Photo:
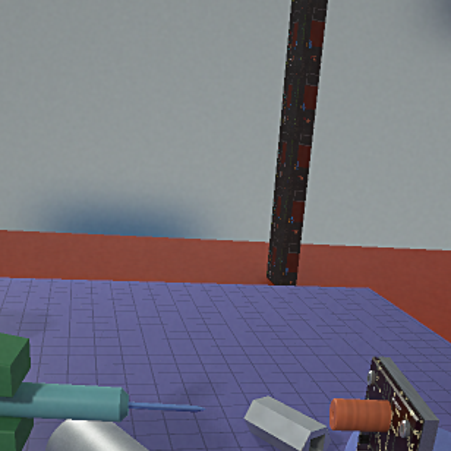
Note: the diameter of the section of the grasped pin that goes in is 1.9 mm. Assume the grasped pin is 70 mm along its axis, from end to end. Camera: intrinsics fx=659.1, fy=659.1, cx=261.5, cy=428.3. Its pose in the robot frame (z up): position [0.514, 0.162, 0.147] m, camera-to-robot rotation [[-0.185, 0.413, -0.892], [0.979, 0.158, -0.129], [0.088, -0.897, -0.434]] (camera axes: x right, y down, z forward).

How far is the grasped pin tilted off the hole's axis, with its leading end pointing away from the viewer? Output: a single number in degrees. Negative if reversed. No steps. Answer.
0
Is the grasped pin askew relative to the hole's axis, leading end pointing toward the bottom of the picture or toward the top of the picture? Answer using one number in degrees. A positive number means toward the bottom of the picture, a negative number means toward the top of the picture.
+1
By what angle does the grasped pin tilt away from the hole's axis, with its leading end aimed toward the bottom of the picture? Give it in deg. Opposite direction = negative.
+1
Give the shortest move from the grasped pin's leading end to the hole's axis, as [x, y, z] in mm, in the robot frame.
[0.0, 0.0, 0.0]
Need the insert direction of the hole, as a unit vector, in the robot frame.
[-0.28, 0.96, 0.00]
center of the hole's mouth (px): (332,414)
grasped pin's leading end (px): (206,409)
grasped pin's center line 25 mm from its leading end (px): (118,404)
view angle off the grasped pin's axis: 87°
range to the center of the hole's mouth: 19.8 cm
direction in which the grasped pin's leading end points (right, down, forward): [0.99, 0.05, 0.13]
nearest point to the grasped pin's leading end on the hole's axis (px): (206,409)
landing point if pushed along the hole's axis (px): (332,414)
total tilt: 1°
